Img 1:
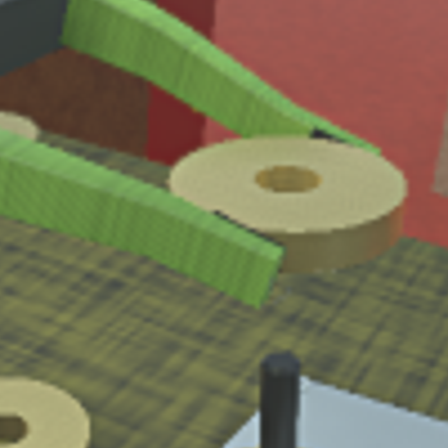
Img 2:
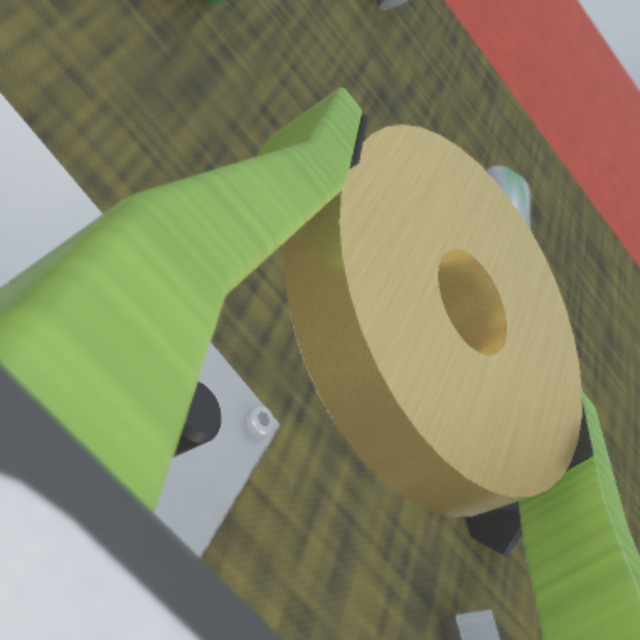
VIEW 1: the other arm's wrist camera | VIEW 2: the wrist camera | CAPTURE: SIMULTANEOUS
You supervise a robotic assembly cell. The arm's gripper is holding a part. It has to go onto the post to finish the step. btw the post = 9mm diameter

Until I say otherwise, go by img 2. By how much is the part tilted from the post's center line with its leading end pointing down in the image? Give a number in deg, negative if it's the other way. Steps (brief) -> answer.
Leading end at [418, 326]
10 mm back along its center line: [483, 297]
If it were straight, that would be at [482, 296]
The difference has a component of 1.1 px down in the image
At about 8.48 px/mm, that's 1.1 / 8.48 = 0.1 mm
Its rear end leans asin(0.1 / 10) = 1° that way, so its leading end points up in the image
So: -1
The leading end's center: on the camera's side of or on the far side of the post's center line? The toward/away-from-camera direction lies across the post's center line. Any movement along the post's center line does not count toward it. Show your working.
Img 2: leading end at [418, 326], post at [201, 408]
Img 1: leading end at [286, 218], post at [281, 359]
Let g be the gap along the axis, d the offset away from img 2's camera, and s the offset downward in img 2
s ≈ 2.2 mm
In img 2 it looks 27.4 mm out along the axis: 0.71 g + 0.7 d - 0.01 s = 27.4
In img 1 it looks 28.1 mm out along the axis: 0.84 g - 0.41 d - 0.35 s = 28.1
Solving: g = 35.8 mm, d = 2.9 mm
So: far side
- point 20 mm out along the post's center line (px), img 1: [284, 279]
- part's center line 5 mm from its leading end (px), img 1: [287, 195]
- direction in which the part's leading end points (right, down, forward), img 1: [-0.05, 0.87, 0.49]
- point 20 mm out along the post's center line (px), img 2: [306, 358]
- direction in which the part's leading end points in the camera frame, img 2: [-0.78, 0.40, 0.48]
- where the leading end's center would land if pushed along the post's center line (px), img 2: [220, 417]
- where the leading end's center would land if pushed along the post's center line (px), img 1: [281, 368]
